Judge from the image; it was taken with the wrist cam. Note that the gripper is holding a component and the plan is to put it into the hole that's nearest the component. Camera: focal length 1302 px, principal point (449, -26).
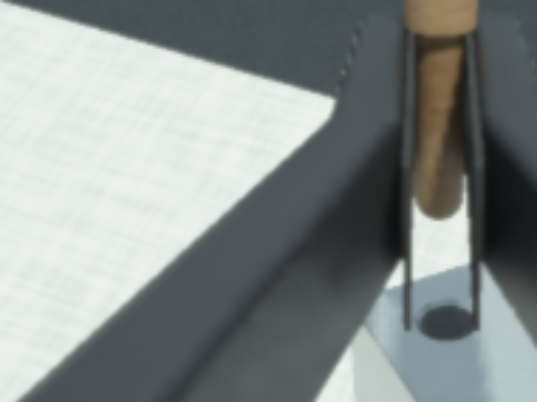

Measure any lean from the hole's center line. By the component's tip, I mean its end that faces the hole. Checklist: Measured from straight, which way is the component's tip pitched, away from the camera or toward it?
The tip is pitched 5° toward the camera.
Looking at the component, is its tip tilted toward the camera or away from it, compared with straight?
toward
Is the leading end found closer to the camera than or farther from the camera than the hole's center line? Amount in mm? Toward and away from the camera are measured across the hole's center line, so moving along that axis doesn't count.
Closer, 2.5 mm
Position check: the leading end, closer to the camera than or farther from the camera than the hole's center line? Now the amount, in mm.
Closer, 2.5 mm
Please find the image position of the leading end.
(439, 217)
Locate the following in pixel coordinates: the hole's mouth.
(447, 319)
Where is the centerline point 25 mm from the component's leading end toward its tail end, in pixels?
(440, 34)
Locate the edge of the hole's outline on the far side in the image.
(447, 301)
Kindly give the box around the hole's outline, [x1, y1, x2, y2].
[419, 301, 476, 338]
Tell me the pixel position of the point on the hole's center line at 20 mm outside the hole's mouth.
(443, 193)
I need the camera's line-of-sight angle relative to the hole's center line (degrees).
52°
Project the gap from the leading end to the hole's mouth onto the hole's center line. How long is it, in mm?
18.0 mm
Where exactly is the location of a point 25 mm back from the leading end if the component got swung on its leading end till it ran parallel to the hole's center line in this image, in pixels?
(433, 41)
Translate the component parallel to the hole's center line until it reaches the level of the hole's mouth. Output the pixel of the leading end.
(443, 331)
